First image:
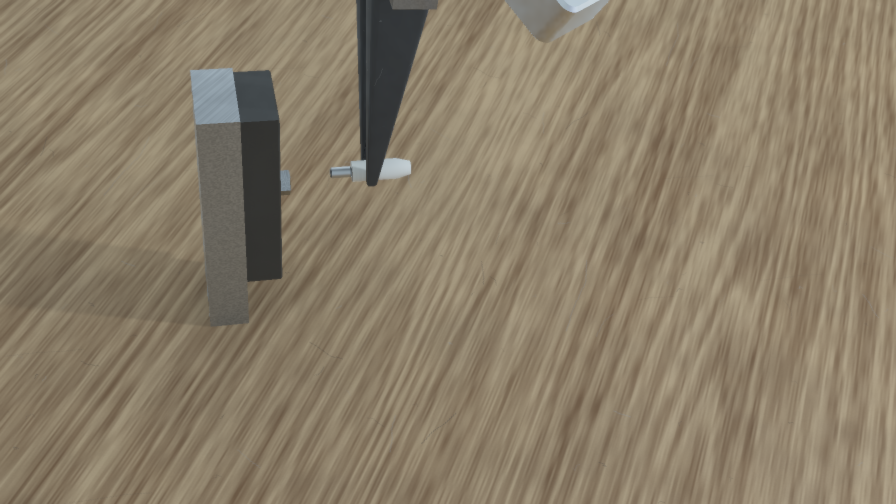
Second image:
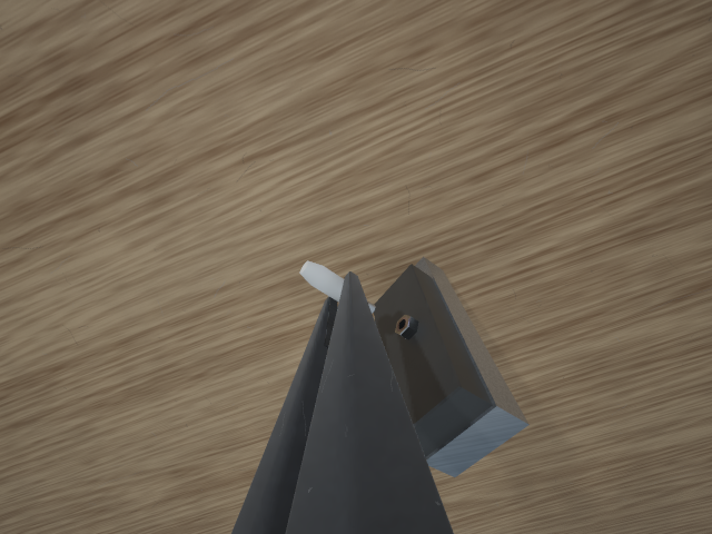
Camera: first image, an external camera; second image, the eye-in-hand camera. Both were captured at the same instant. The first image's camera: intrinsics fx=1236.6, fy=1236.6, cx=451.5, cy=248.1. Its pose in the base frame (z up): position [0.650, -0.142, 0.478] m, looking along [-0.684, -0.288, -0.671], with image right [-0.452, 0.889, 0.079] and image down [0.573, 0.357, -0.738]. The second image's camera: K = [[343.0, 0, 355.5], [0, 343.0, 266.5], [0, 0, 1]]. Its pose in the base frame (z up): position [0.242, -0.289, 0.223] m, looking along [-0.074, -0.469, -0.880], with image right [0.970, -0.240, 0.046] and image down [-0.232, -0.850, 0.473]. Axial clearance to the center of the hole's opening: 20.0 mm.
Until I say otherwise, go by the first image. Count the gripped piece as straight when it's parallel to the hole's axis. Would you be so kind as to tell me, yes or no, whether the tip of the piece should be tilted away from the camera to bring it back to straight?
No
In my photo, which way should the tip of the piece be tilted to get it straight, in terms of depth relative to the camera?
Toward the camera
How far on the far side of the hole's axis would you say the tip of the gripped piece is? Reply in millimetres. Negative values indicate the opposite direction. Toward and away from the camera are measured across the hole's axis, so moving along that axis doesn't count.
-3
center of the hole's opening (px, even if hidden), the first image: (289, 182)
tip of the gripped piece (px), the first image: (329, 173)
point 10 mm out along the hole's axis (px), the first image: (309, 180)
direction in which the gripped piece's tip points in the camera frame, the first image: [-0.98, 0.08, -0.17]
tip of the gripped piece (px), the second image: (372, 310)
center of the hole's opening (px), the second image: (402, 324)
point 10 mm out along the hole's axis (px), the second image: (387, 315)
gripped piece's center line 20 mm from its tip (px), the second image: (340, 290)
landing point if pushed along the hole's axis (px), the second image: (403, 329)
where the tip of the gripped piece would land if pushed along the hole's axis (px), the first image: (289, 175)
